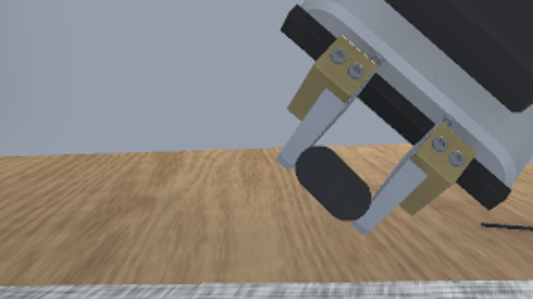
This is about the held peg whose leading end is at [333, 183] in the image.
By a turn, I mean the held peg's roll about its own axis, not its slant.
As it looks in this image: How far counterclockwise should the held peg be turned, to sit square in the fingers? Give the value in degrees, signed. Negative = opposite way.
4

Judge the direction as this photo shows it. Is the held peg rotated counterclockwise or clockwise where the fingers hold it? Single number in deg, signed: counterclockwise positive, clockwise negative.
-4

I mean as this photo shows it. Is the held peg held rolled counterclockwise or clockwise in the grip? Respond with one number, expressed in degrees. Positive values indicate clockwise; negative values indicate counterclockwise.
4

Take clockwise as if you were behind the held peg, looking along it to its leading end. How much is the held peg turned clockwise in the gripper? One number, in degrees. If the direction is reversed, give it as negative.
-4
